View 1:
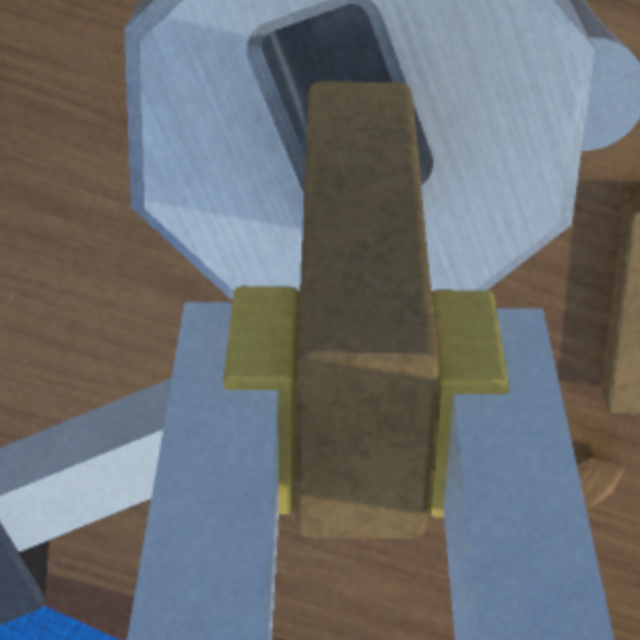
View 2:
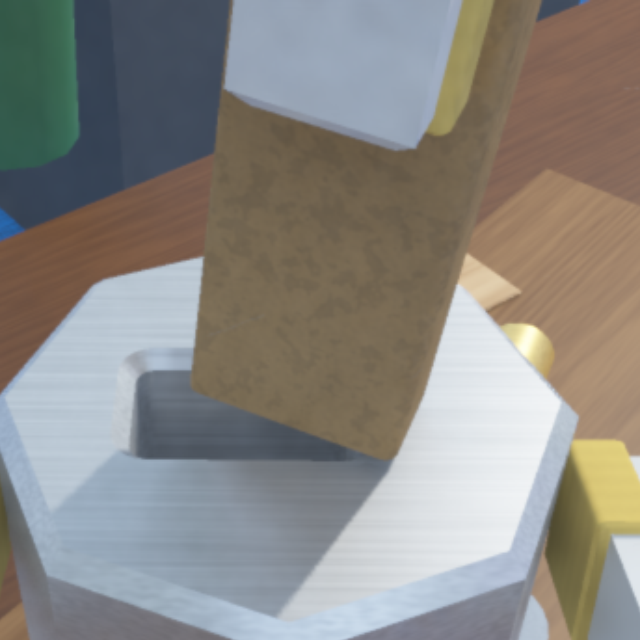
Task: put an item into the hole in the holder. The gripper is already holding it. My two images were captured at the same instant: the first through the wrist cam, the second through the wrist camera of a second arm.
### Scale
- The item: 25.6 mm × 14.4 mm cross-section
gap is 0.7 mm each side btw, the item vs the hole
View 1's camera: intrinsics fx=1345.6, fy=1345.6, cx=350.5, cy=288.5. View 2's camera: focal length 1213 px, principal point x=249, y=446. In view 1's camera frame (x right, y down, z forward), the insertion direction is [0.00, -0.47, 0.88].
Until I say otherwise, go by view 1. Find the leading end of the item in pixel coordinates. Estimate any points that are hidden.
x=358, y=161

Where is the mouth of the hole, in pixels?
x=341, y=108

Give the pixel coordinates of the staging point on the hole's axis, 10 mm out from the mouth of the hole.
x=341, y=134

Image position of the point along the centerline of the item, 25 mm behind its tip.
x=360, y=254

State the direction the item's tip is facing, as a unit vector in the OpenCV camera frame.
[-0.01, -0.56, 0.83]

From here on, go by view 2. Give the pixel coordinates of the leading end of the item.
x=308, y=391

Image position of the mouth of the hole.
x=244, y=401

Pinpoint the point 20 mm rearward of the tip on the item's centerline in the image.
x=335, y=255

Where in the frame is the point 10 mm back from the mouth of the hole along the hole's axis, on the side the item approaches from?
x=244, y=336

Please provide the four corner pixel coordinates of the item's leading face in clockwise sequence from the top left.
x=234, y=326, x=420, y=391, x=388, y=462, x=191, y=391

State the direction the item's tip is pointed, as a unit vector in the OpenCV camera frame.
[-0.11, 0.69, 0.72]

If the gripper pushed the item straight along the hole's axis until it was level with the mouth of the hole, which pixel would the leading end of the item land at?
x=307, y=403

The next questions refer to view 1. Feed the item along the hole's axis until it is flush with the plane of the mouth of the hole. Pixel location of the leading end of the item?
x=358, y=155

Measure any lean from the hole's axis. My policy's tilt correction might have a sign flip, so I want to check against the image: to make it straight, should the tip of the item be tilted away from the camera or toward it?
The tip should be tilted away from the camera.

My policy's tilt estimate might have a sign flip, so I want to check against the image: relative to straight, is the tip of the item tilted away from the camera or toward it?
The tip is tilted toward the camera.

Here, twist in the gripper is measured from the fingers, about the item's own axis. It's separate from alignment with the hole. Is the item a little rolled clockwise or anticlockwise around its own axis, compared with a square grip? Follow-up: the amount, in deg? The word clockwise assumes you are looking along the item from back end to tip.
0°

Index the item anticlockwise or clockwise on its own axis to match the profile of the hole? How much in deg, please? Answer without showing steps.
Anticlockwise, 22°

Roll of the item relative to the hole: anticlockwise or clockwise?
Clockwise

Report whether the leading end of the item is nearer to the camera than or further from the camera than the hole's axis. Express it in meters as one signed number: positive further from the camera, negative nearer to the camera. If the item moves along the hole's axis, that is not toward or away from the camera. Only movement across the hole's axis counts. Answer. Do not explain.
0.0072

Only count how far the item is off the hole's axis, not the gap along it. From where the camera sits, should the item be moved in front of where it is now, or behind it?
in front

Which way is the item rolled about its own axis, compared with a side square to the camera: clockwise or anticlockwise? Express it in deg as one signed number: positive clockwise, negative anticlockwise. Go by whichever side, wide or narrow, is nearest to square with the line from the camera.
3
